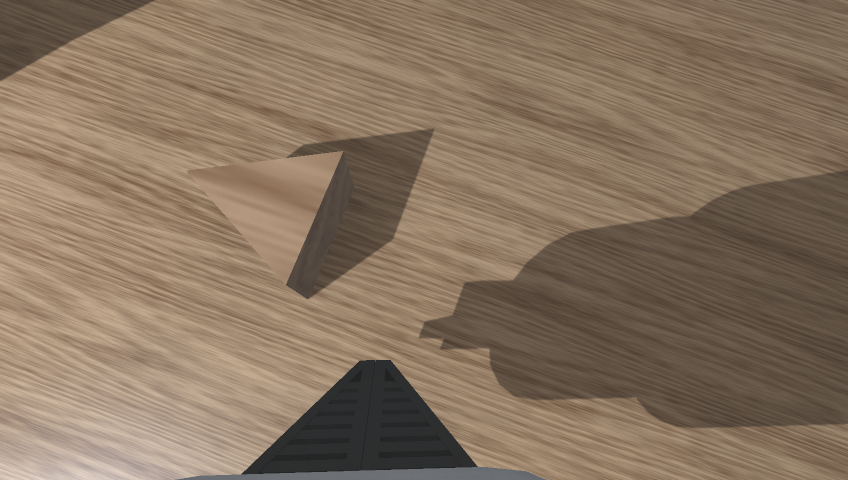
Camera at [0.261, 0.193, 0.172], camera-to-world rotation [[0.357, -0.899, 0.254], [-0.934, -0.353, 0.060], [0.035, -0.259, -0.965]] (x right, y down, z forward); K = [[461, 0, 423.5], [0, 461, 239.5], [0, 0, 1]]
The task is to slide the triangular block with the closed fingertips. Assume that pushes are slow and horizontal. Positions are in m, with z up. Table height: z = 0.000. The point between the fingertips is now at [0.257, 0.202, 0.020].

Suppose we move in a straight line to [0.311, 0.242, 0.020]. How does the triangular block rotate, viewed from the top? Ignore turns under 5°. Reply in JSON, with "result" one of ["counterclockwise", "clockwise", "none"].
{"result": "counterclockwise"}
